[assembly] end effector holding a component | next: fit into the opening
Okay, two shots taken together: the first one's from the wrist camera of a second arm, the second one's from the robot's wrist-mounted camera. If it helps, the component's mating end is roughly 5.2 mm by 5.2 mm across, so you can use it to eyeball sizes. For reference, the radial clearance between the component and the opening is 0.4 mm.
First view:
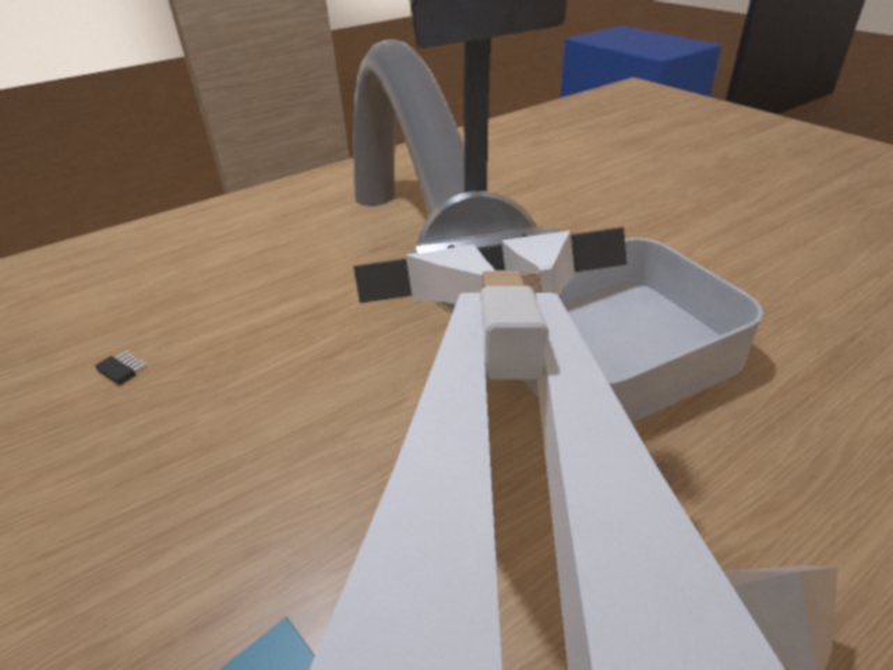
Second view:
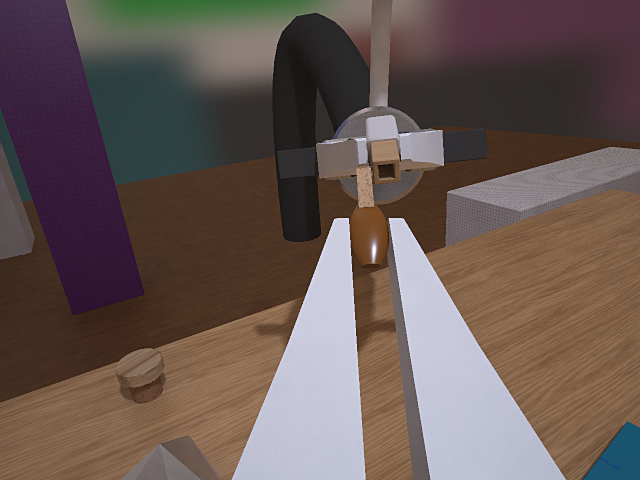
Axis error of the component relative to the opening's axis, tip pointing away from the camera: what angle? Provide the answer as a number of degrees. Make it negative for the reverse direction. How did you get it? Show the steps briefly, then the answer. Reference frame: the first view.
Tip at (531, 283)
10 mm back along its center line: (525, 283)
If it were straight, that would be at (526, 271)
The difference has a component of 10.0 px further from the camera
At about 3.31 px/mm, that's 10.0 / 3.31 = 3.0 mm
Its back end leans asin(3.0 / 10) = 17° that way, so its tip points nearer to the camera
So: -17
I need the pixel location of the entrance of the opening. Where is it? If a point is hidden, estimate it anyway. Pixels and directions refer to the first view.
(500, 288)
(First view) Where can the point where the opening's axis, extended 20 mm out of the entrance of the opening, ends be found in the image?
(494, 265)
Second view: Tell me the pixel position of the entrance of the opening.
(386, 172)
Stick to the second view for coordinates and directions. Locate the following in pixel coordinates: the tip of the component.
(363, 172)
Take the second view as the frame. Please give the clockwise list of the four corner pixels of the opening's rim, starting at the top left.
(378, 165), (394, 163), (395, 178), (379, 179)
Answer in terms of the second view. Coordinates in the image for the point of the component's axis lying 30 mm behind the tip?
(368, 240)
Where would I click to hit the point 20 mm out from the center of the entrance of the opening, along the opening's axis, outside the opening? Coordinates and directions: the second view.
(390, 200)
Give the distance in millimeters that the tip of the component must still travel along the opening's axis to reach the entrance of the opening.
1.0 mm
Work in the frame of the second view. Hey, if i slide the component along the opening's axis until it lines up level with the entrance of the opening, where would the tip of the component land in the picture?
(363, 171)
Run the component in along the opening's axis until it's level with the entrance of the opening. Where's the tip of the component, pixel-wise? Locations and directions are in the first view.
(531, 284)
